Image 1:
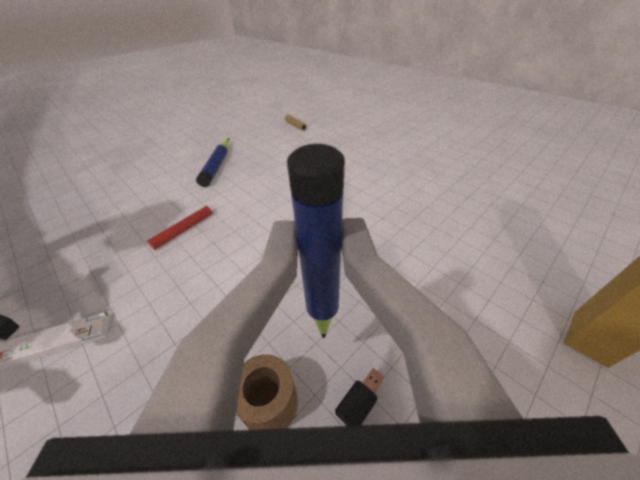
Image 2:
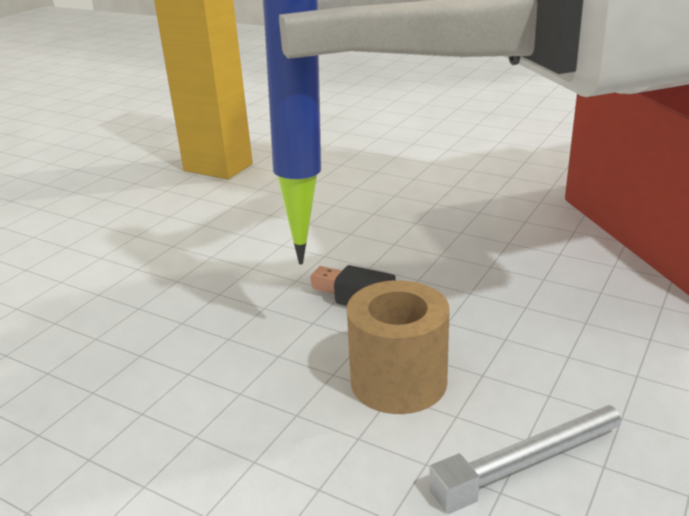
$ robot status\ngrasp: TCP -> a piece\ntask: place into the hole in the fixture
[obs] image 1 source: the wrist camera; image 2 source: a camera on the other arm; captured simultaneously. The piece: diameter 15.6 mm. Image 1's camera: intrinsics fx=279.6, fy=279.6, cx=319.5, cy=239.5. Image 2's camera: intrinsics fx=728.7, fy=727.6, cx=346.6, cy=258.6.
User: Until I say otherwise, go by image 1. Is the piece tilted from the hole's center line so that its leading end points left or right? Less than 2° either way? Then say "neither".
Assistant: neither
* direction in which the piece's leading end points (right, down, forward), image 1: [0.03, 0.68, 0.73]
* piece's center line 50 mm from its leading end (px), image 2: x=295, y=124

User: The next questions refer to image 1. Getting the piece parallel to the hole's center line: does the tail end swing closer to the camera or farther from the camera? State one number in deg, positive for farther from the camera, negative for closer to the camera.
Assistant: 2
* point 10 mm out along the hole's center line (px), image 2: x=397, y=280
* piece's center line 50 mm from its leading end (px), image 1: x=321, y=287
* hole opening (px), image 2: x=397, y=307
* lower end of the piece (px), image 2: x=300, y=263
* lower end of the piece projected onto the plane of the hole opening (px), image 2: x=301, y=271

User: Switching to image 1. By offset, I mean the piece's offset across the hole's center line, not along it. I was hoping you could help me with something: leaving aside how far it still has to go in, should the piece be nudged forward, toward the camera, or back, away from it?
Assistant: forward

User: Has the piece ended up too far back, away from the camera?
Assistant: Yes
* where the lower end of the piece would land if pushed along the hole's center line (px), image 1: x=323, y=339
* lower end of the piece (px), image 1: x=323, y=336
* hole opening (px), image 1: x=261, y=385

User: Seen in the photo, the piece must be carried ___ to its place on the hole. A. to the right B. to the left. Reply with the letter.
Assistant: B

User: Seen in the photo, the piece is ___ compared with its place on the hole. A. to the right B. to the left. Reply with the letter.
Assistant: A
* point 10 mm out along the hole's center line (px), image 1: x=257, y=378
